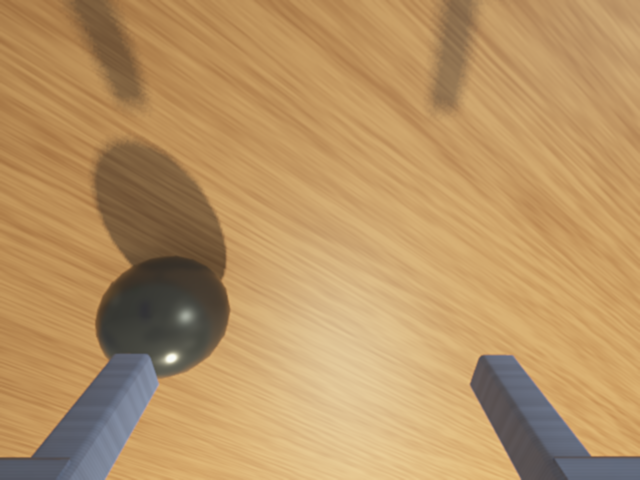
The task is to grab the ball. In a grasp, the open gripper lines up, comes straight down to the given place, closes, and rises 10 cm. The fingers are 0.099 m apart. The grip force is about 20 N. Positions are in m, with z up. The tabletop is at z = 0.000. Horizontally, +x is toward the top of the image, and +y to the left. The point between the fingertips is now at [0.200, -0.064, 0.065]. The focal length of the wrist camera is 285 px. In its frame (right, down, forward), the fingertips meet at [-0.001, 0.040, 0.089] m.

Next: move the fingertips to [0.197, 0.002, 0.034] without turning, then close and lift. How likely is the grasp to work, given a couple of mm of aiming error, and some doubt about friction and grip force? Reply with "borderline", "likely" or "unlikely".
borderline

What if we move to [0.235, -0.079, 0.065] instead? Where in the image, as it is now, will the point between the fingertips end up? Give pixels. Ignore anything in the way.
[372, 274]

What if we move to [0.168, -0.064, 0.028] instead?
[316, 352]

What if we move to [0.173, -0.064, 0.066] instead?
[315, 426]

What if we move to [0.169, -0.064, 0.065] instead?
[315, 429]

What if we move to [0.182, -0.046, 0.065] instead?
[263, 407]

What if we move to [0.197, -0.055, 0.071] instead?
[283, 393]
